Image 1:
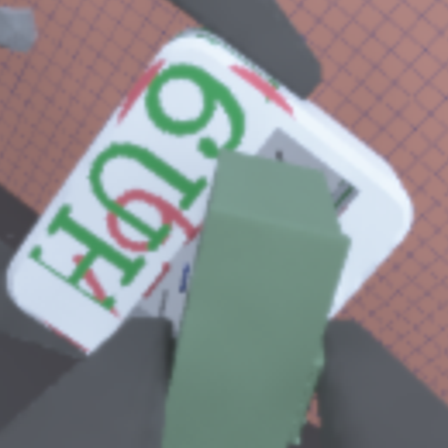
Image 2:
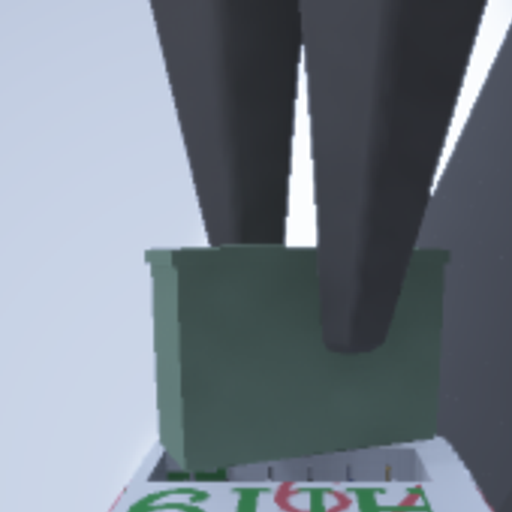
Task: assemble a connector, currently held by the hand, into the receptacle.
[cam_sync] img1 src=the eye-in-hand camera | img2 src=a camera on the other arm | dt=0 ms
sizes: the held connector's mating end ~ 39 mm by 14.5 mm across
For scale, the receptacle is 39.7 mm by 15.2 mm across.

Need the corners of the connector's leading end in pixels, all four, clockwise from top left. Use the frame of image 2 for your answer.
[159, 444], [386, 417], [435, 439], [185, 474]

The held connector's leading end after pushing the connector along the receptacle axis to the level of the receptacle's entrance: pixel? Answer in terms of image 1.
[239, 278]

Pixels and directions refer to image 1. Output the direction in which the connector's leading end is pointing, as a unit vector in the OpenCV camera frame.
[0.01, -0.44, 0.90]

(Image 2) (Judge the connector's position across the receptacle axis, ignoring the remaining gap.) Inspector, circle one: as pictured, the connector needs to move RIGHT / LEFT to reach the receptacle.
Left

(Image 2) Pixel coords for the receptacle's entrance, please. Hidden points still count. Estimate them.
[289, 463]

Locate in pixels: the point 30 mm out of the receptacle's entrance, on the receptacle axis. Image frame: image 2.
[288, 256]

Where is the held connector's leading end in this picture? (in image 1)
[239, 285]

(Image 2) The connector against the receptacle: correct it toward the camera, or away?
toward the camera

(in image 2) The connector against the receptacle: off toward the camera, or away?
away

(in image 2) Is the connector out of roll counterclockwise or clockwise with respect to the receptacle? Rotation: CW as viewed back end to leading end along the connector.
Counterclockwise

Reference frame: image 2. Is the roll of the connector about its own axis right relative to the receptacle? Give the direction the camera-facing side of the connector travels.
Yes

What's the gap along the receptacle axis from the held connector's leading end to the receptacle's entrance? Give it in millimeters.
2.7 mm

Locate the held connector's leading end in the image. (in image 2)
[299, 441]

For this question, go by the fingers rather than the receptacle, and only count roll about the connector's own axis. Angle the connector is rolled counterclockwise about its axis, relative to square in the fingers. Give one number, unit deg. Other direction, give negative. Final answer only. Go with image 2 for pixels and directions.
-12.6

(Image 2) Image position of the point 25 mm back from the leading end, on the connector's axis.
[299, 271]

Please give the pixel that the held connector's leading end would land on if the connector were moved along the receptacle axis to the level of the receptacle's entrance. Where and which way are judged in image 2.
[299, 458]

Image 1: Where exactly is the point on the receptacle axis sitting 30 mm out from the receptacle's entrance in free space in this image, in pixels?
[228, 363]

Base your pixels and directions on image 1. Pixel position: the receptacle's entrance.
[233, 262]
